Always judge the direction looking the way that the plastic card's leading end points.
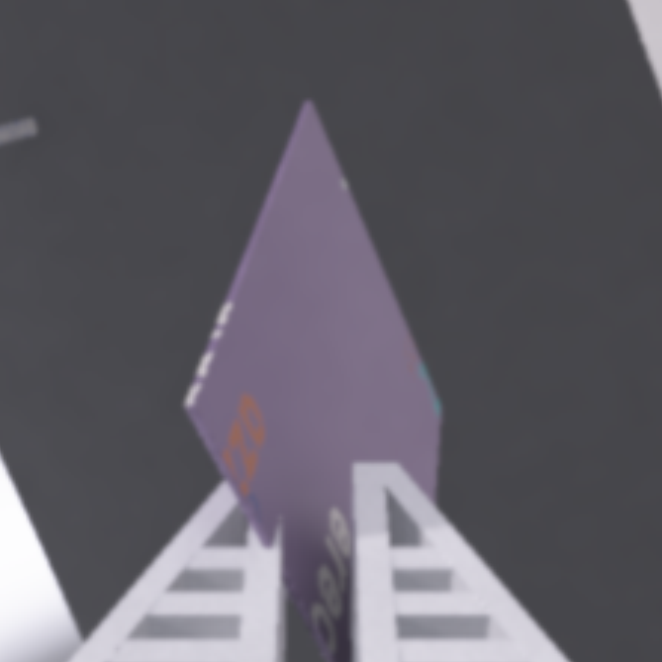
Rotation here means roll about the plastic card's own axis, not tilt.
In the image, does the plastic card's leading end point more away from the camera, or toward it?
Away
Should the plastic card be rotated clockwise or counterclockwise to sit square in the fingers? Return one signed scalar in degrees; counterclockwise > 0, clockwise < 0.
-24
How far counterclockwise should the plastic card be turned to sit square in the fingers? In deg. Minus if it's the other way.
-24
